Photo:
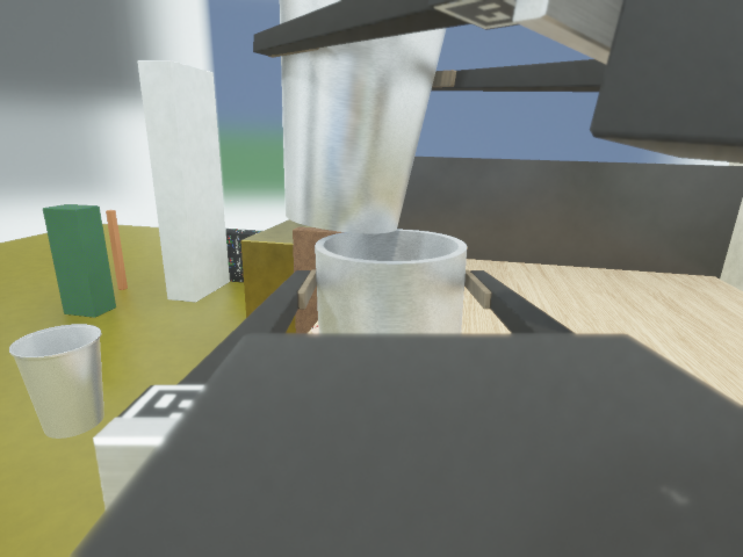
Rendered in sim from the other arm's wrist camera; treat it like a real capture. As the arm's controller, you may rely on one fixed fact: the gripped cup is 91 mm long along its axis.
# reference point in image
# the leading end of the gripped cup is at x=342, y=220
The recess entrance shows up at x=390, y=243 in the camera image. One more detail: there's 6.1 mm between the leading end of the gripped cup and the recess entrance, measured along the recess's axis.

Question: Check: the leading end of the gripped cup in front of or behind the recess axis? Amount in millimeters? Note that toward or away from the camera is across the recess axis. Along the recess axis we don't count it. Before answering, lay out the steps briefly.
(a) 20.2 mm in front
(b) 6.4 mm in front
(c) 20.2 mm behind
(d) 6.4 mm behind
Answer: Tip at x=342, y=220, recess at x=390, y=243
Gap along the axis ≈ 6.1 mm
Pushed straight in, it lands at x=342, y=233
Its miss has a component of 9.9 px away from the viewer
Scale that way ≈ 0.49 px/mm
Offset = 9.9 / 0.49 = 20.2 mm
So: c

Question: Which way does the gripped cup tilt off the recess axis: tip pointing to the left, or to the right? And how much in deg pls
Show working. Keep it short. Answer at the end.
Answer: Tip at x=342, y=220
50 mm back along its center line: x=354, y=104
If it were straight, that would be at x=339, y=103
The difference has a component of 15.1 px to the right
At about 2.37 px/mm, that's 15.1 / 2.37 = 6.4 mm
Its tail end leans asin(6.4 / 50) = 7° that way, so its tip points to the left
So: 7 degrees left

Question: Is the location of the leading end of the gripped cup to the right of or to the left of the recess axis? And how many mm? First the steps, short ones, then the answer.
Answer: Tip at x=342, y=220, recess at x=390, y=243
Gap along the axis ≈ 6.1 mm
Pushed straight in, it lands at x=342, y=233
Its miss has a component of 48.2 px to the left
Scale that way ≈ 2.28 px/mm
Offset = 48.2 / 2.28 = 21.1 mm
So: 21.1 mm left

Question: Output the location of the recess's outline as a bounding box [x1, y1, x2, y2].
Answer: [323, 230, 458, 261]

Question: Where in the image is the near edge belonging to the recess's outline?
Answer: x=395, y=261

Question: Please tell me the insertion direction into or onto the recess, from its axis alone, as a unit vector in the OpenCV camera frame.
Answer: [0.00, 0.95, 0.30]

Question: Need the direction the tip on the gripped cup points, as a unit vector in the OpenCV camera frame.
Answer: [-0.13, 0.95, 0.29]
